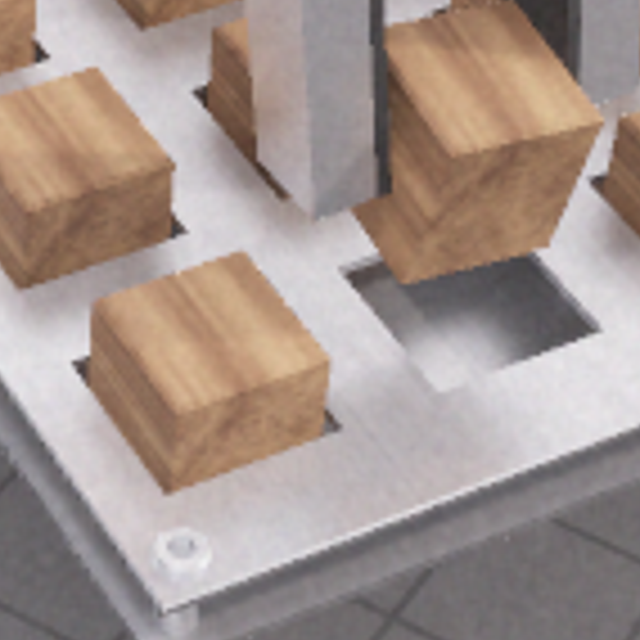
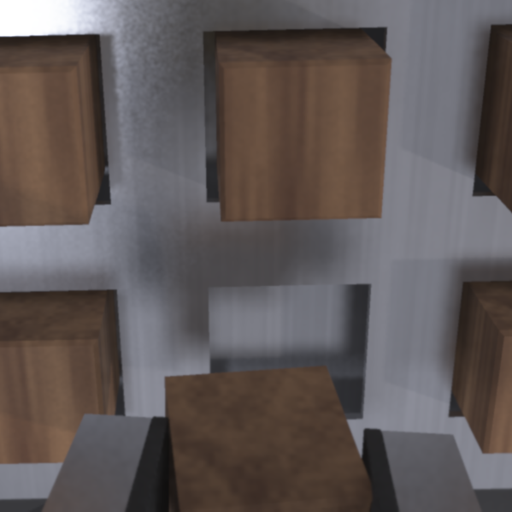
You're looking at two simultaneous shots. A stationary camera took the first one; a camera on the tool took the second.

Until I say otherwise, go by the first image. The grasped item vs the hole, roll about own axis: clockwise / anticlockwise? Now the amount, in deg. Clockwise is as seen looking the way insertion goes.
clockwise, 1.4°

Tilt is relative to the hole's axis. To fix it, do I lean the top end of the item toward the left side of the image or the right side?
Left side

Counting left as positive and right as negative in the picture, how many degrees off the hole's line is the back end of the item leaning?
-8.9°

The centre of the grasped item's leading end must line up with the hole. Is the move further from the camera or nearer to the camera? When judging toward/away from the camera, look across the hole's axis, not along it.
further

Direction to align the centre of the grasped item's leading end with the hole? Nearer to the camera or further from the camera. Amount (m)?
further, 0.0047 m

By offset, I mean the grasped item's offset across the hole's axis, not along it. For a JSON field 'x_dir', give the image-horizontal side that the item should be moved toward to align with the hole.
right

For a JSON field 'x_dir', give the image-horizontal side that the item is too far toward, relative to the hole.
left

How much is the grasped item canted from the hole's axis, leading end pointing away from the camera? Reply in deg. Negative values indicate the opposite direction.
1.4
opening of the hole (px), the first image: (469, 299)
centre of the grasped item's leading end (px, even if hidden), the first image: (430, 207)
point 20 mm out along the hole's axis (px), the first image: (491, 179)
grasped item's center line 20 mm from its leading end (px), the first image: (478, 86)
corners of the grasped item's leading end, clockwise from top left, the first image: (322, 166), (458, 135), (539, 248), (401, 283)
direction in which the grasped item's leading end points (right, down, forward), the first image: [-0.18, 0.60, 0.78]
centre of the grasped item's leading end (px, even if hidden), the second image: (242, 428)
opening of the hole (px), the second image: (288, 355)
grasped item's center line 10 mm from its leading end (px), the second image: (255, 486)
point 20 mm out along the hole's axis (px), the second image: (304, 438)
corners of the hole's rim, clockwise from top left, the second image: (208, 287), (371, 283), (362, 419), (211, 422)
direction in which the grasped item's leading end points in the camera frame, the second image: [-0.11, -0.48, 0.87]
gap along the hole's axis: 0.0182 m
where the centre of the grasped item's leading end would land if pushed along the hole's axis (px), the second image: (236, 354)
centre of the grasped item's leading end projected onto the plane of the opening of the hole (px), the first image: (413, 316)

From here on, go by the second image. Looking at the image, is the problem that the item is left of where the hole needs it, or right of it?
It's left of it.
